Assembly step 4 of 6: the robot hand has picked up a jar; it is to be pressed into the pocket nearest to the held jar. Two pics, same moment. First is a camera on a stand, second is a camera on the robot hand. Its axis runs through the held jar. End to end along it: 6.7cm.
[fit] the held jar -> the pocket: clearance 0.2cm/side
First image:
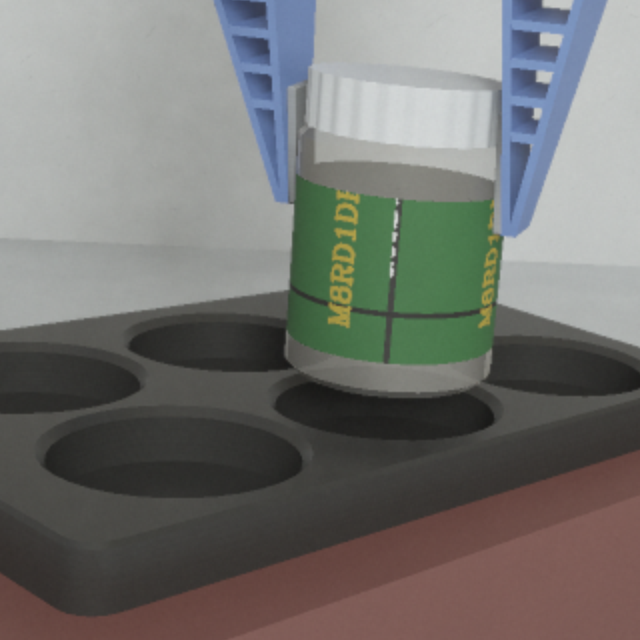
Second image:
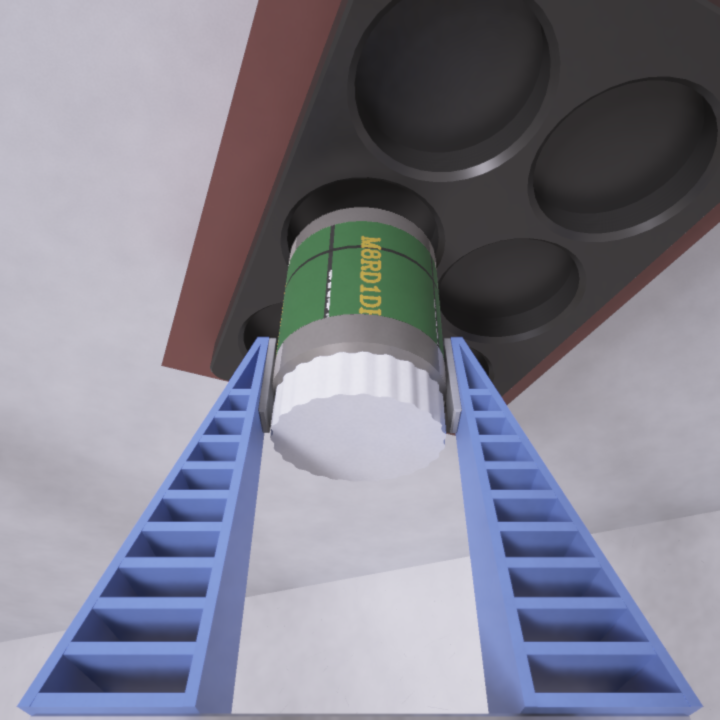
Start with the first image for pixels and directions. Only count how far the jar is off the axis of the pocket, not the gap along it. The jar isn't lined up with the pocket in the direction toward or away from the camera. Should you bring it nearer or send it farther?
Farther
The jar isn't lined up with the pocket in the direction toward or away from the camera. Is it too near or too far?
Too near
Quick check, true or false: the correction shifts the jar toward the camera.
False
